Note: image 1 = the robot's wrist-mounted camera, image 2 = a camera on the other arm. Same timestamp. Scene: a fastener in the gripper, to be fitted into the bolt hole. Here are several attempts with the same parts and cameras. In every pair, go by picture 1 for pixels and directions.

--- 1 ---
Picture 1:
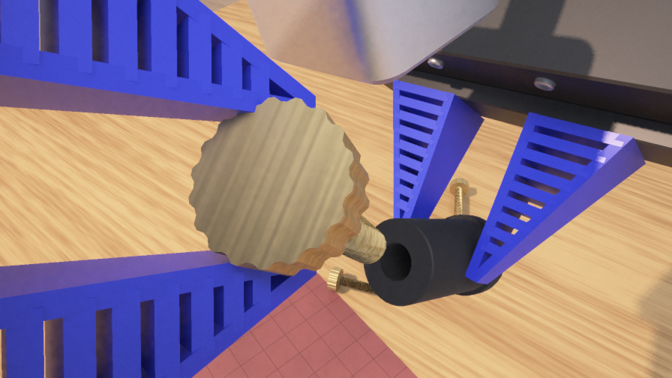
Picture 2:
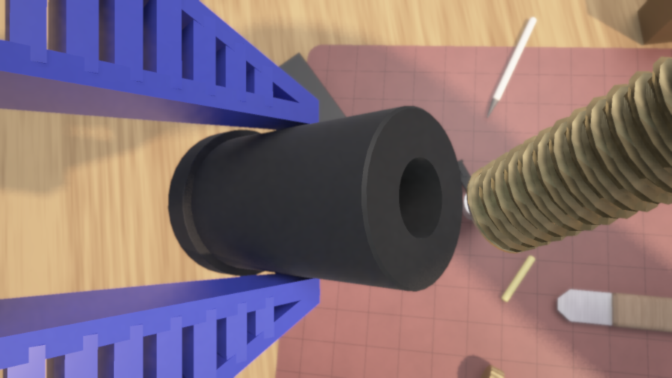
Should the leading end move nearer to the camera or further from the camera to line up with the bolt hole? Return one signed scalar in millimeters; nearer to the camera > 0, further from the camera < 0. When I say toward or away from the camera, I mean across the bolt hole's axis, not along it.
-1.1
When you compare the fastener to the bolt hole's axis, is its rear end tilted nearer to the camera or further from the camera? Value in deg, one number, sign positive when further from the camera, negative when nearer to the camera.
-28.2
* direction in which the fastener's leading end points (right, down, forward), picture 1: [0.27, 0.26, 0.93]

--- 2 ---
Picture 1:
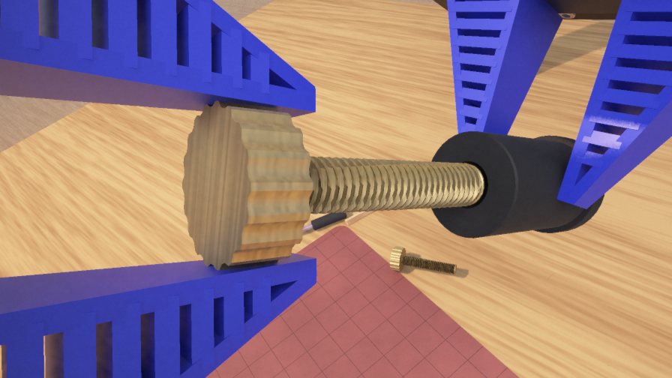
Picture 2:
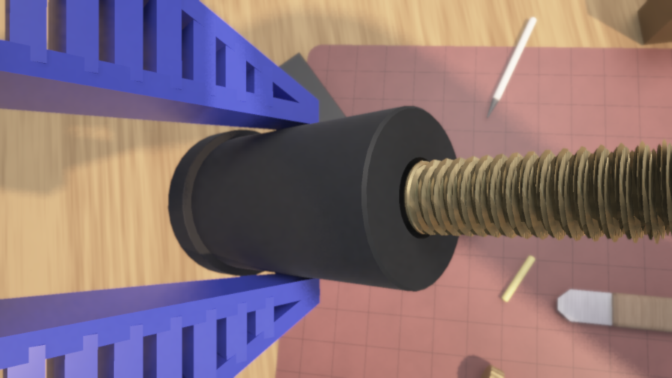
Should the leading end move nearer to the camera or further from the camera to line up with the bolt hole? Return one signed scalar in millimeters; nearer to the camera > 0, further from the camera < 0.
0.0
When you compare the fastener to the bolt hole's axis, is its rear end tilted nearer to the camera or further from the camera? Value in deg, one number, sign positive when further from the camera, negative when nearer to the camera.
0.0
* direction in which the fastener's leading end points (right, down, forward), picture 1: [0.77, -0.01, 0.63]
